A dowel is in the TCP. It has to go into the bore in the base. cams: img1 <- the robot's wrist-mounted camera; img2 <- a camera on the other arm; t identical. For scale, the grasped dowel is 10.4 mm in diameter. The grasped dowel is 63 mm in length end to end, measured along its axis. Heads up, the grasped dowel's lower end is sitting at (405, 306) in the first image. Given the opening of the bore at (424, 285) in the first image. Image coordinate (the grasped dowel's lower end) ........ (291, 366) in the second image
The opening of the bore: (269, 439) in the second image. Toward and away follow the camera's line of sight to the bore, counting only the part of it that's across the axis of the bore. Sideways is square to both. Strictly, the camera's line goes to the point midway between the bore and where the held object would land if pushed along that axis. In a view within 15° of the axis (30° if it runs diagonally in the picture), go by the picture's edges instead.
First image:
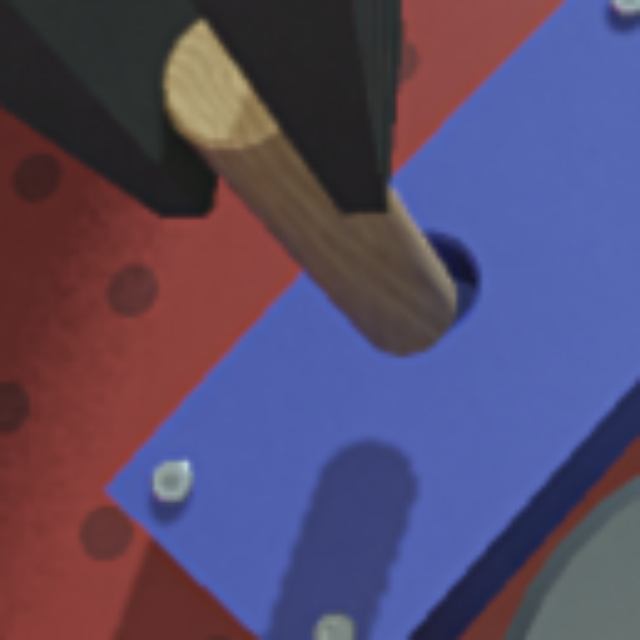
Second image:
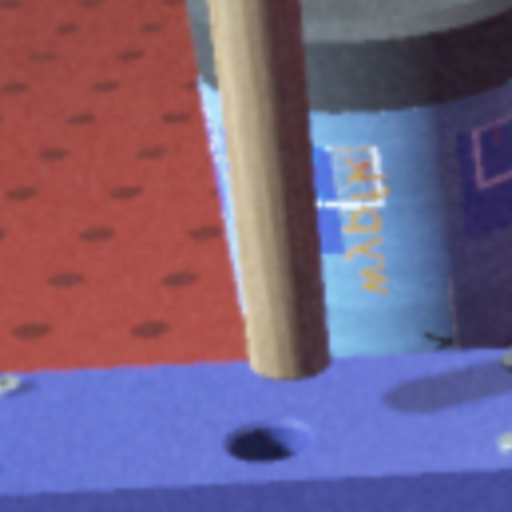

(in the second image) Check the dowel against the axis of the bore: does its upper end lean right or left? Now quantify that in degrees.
right, 4 degrees

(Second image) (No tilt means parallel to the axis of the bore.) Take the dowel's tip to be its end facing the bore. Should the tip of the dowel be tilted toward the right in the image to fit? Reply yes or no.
yes

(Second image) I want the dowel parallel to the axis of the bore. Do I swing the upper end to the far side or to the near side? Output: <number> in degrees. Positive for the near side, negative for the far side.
2

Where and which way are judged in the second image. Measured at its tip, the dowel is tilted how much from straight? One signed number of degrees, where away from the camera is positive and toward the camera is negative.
-2°

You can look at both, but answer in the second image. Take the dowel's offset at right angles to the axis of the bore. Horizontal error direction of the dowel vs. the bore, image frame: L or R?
R

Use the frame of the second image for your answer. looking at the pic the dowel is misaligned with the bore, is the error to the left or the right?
to the right

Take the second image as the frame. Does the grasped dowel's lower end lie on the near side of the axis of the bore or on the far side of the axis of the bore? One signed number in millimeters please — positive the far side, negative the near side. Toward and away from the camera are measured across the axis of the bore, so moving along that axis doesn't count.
2.6

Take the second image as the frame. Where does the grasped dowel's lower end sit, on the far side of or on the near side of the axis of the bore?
far side
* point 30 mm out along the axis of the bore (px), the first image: (365, 173)
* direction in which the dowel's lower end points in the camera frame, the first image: [-0.01, 0.20, 0.98]
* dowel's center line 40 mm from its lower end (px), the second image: (258, 37)
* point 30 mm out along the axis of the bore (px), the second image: (227, 214)
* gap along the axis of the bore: 8.5 mm
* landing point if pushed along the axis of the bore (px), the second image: (301, 426)
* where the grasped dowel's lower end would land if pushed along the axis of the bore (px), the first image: (421, 333)

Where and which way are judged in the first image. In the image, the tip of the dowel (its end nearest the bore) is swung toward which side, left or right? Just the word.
right

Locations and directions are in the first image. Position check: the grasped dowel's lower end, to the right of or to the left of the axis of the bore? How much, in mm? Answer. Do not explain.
left, 2.6 mm

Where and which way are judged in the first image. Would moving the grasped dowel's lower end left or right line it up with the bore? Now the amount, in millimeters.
right, 2.6 mm
